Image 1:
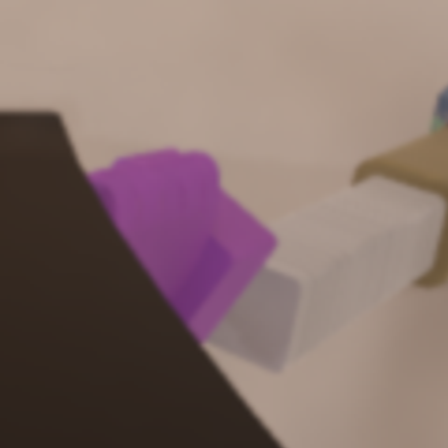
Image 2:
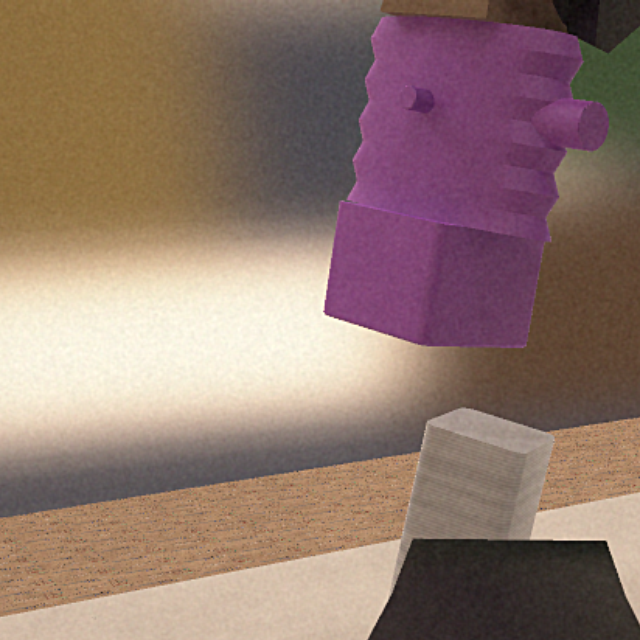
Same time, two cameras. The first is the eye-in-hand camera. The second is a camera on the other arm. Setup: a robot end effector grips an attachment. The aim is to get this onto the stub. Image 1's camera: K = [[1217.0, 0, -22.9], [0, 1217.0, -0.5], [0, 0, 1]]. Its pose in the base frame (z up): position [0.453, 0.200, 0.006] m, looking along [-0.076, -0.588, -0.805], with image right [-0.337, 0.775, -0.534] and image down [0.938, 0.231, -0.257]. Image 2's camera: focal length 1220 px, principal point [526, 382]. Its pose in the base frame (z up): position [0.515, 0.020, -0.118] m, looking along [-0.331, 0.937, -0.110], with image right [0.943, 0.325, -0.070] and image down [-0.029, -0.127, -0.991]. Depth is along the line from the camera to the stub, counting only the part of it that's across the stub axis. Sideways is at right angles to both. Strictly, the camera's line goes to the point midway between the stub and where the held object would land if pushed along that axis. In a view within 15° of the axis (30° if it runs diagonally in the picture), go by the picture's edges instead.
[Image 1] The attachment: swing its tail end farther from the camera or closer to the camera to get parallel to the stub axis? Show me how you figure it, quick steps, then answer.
If it were straight, the attachment would be seen about 31° from end-on
It's seen about 27° from end-on
Its tail end leans 31 - 27 = 4° closer to the camera, so its leading end points farther from the camera
=> Farther
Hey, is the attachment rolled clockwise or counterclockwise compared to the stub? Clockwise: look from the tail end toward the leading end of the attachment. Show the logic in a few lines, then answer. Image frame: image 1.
Across its leading end, its midline runs from [133, 196] to [240, 296]
Matched to the stub, that would run from [123, 220] to [252, 271]
So it's rolled about 23° clockwise
=> Clockwise
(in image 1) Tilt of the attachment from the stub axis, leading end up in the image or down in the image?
Down
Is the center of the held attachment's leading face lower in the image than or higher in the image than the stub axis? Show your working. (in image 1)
Leading end at [185, 245], stub at [246, 309]
Gap along the axis ≈ 9.6 mm
Pushed straight on, it lands at [223, 228]
Its miss has a component of 82.8 px up in the image
Scale that way ≈ 8.67 px/mm
Offset = 82.8 / 8.67 = 9.6 mm
=> Higher
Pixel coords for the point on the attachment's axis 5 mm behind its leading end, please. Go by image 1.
[165, 251]
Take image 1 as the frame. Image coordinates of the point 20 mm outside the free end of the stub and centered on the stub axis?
[164, 356]
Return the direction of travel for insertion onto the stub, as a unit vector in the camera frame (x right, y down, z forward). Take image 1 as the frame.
[0.61, -0.05, 0.79]
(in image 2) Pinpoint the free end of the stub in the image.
[492, 429]
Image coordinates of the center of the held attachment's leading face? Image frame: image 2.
[425, 331]
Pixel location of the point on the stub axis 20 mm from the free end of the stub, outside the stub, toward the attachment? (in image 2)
[532, 257]
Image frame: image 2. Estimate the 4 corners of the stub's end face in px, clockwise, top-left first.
[422, 422], [464, 406], [558, 436], [524, 455]
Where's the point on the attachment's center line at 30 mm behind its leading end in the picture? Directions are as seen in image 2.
[470, 53]
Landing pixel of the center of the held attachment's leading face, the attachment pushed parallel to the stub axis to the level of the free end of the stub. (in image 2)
[407, 414]
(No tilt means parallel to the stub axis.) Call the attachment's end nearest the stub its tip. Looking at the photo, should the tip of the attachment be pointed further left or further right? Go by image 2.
It should be pointed further left.
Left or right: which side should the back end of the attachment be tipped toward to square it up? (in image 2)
Right
